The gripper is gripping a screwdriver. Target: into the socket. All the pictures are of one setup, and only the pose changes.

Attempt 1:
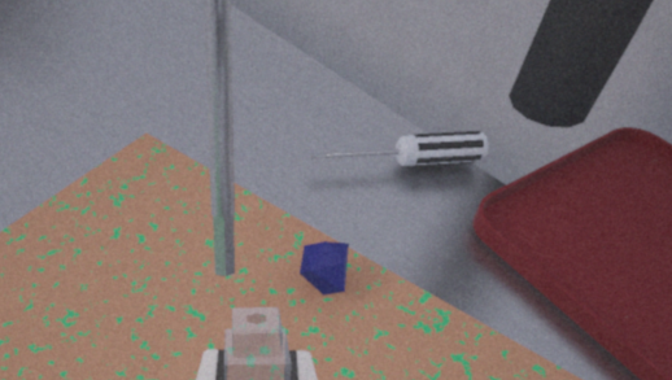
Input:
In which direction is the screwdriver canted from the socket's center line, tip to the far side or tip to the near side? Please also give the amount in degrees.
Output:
1 deg to the near side
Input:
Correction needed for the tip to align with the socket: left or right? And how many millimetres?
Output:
5.4 mm right
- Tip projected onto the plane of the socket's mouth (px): (226, 336)

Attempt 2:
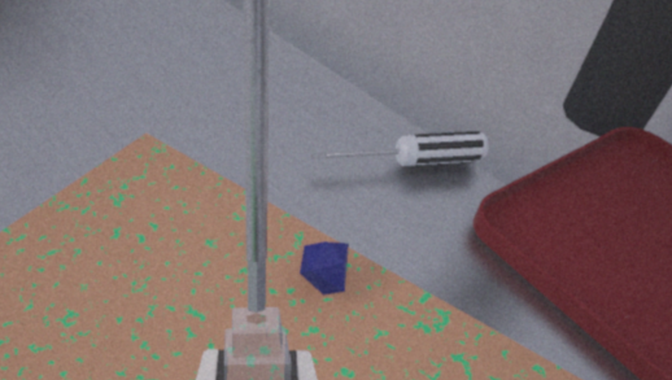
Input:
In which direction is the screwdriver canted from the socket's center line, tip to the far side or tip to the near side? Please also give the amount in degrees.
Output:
0 deg
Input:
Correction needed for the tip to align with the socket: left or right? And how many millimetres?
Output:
0.0 mm
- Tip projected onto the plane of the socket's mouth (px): (256, 318)

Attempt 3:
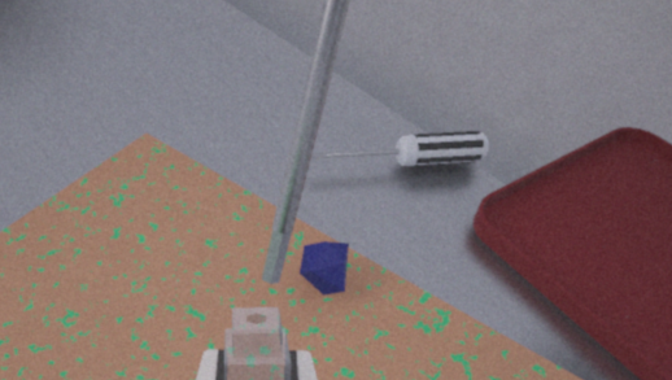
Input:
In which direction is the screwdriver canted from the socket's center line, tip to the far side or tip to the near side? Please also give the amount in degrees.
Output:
2 deg to the far side
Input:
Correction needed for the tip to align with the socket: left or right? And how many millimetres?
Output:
2.5 mm left
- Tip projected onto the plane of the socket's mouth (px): (269, 312)

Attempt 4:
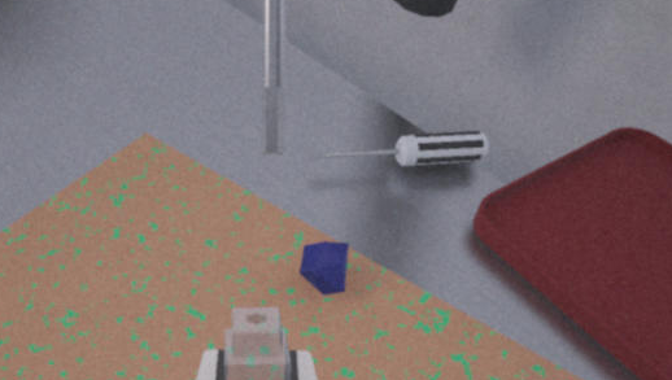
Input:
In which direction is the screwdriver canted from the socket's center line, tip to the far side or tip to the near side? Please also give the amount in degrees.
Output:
13 deg to the near side
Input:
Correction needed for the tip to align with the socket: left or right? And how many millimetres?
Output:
2.6 mm left
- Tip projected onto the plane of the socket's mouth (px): (270, 315)

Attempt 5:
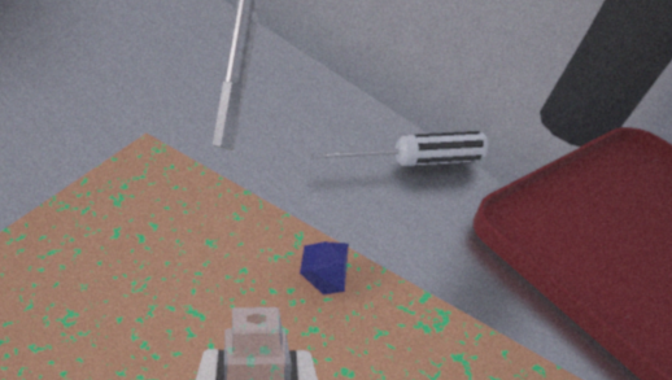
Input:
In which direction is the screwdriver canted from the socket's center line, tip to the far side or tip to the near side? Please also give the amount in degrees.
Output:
14 deg to the near side
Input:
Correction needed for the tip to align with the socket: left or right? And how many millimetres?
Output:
5.4 mm right
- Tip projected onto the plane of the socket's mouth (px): (227, 310)

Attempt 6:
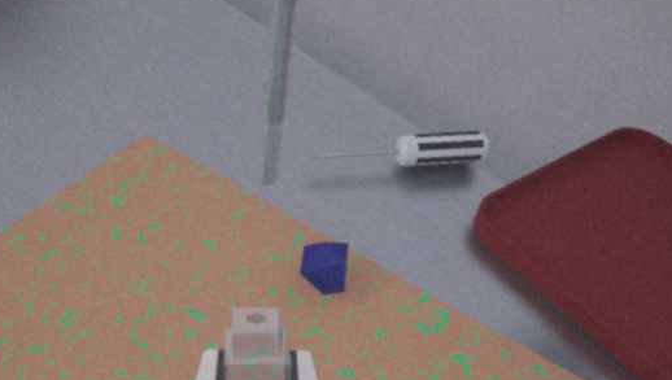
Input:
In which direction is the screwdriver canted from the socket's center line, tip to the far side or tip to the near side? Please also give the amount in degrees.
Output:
6 deg to the far side
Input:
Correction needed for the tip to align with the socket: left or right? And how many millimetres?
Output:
1.4 mm left
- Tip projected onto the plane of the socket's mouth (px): (264, 318)

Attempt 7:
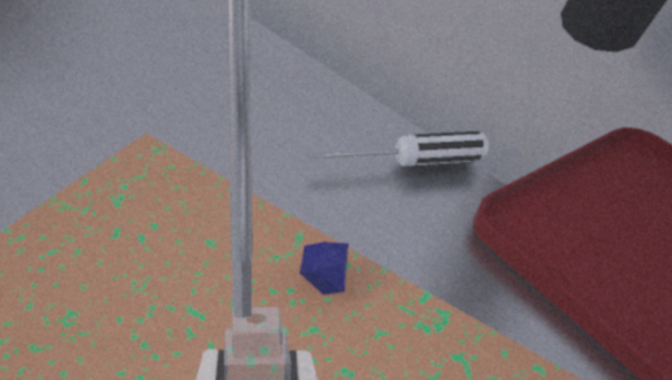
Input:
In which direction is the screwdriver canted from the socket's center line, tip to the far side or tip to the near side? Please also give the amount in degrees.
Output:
9 deg to the near side
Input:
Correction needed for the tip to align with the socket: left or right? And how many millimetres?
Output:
2.4 mm right
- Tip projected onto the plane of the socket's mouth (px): (243, 331)

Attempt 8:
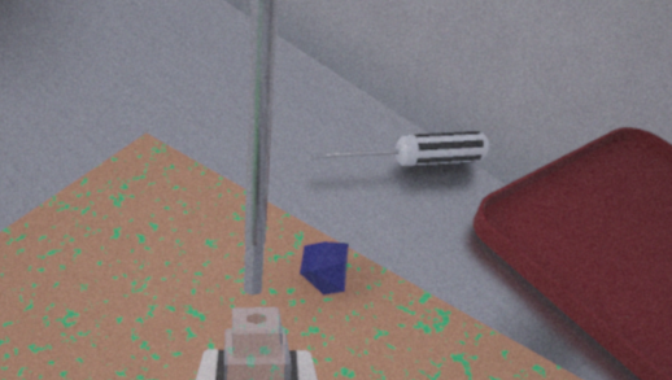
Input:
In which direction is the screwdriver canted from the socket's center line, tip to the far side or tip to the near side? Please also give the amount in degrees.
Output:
6 deg to the far side
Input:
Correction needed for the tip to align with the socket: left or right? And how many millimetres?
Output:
0.6 mm right
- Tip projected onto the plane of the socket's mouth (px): (253, 315)
